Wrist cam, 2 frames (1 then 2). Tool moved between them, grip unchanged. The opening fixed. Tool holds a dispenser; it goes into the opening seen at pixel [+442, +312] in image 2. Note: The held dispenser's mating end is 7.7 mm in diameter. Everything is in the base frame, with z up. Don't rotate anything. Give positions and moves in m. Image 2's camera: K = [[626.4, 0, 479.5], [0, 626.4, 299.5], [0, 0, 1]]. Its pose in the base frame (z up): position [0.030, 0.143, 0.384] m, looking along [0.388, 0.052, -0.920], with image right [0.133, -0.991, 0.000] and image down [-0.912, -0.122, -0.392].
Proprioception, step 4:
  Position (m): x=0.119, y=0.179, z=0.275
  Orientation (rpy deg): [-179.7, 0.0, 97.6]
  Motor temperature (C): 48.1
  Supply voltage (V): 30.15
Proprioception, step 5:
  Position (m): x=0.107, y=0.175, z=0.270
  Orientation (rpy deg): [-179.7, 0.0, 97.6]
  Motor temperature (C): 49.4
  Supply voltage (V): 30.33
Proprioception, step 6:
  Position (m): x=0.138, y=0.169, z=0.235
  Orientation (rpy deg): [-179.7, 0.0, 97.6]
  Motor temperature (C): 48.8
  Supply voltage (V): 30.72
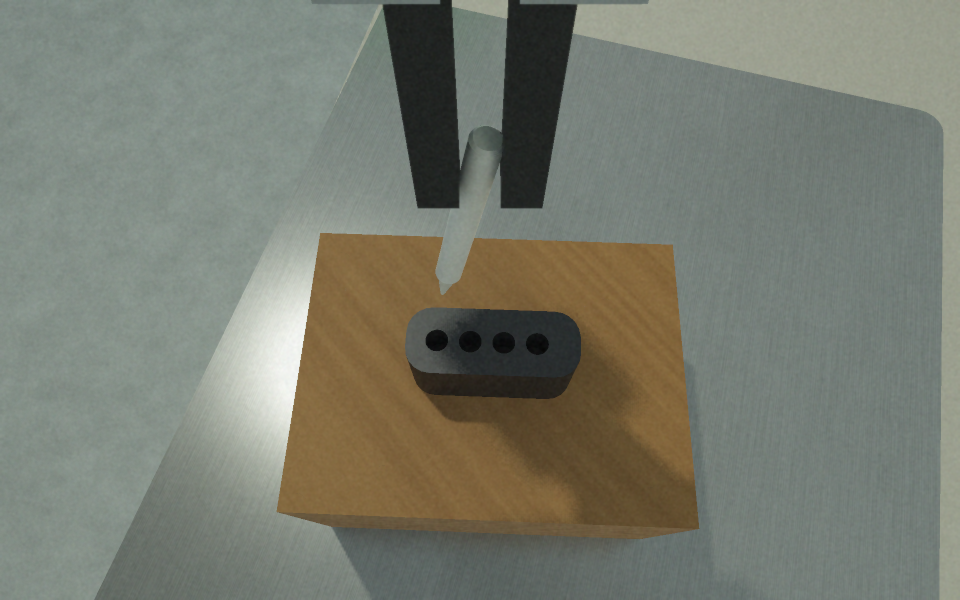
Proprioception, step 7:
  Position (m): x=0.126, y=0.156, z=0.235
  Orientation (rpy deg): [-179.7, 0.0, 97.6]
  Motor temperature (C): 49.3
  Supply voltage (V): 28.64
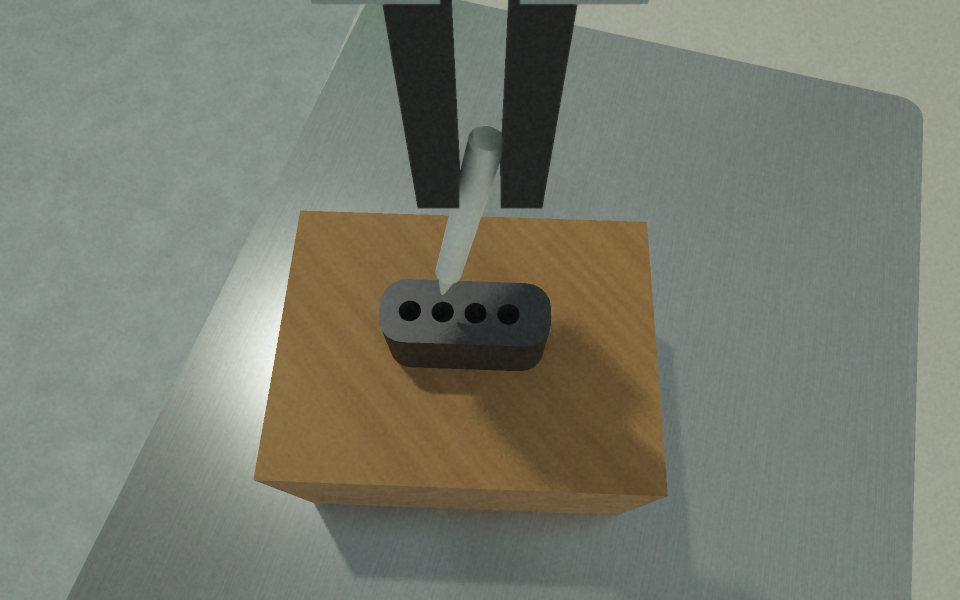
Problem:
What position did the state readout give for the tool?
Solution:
x=0.126, y=0.156, z=0.235
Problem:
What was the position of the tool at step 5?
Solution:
x=0.107, y=0.175, z=0.270
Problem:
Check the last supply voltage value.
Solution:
28.64 V
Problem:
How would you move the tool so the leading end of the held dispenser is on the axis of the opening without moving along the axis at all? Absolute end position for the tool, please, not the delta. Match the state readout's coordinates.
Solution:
x=0.125, y=0.157, z=0.235
